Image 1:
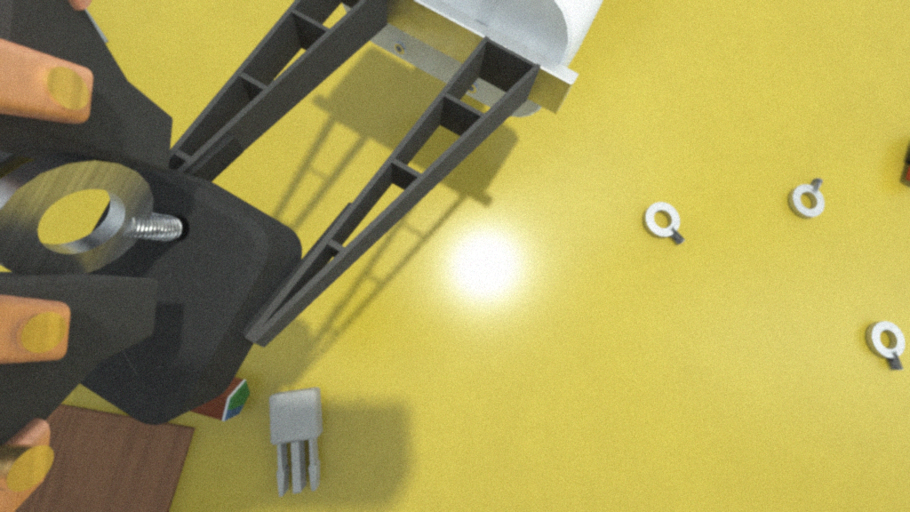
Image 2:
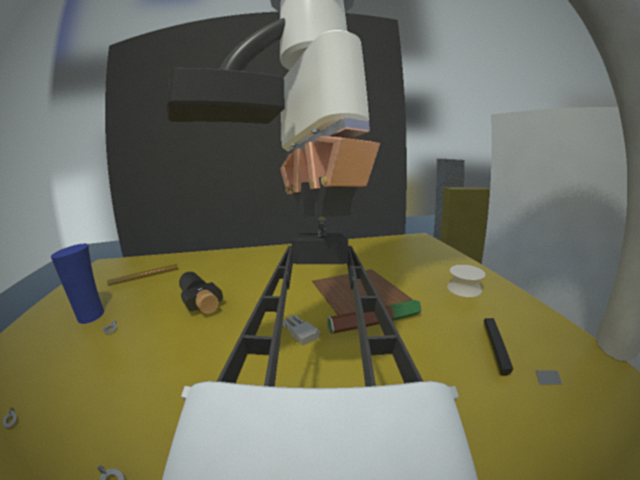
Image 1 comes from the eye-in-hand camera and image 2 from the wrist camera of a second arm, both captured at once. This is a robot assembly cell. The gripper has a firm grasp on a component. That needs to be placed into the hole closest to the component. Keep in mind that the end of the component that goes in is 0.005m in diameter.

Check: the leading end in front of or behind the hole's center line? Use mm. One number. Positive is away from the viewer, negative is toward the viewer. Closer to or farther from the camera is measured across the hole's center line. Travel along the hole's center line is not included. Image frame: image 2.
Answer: 0.0
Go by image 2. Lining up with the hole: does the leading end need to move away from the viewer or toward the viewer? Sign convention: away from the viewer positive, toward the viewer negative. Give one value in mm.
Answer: 0.0
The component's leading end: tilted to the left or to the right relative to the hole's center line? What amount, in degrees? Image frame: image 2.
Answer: 0°
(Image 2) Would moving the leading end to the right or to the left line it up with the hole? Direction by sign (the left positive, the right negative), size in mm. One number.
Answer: -0.1
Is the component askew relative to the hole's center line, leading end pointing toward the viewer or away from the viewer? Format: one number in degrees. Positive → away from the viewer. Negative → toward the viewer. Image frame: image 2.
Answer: 0
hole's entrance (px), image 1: (174, 228)
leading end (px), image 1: (171, 228)
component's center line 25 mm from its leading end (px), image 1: (12, 209)
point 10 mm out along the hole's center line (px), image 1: (127, 222)
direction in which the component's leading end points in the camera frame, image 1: [0.05, 0.03, 1.00]
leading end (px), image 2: (321, 235)
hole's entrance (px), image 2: (321, 237)
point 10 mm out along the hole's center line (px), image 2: (321, 221)
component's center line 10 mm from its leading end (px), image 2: (321, 219)
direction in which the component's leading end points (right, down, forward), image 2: [0.00, 1.00, 0.10]
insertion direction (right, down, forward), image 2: [0.00, 1.00, 0.10]
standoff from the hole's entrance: 0.9 mm
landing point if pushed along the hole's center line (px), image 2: (321, 237)
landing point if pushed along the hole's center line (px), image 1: (174, 229)
